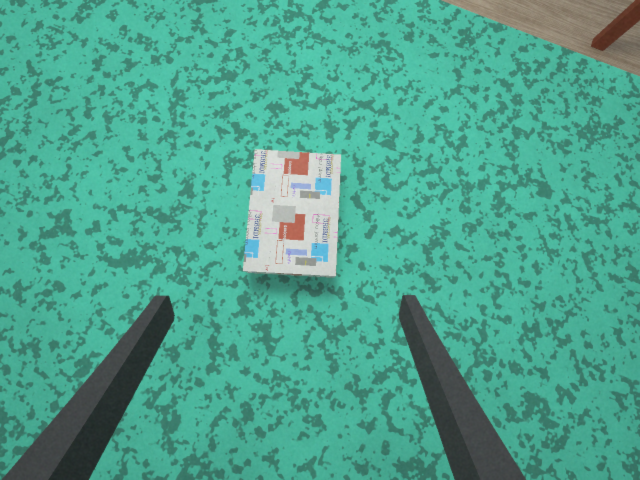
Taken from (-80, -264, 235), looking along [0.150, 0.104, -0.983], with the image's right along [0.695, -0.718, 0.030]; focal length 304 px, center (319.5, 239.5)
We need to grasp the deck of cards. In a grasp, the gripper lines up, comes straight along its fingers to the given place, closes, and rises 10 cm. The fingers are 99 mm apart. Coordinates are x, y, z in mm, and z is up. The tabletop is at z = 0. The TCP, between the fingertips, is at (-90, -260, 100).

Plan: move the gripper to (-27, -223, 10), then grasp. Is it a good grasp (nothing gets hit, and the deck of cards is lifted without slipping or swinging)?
No.
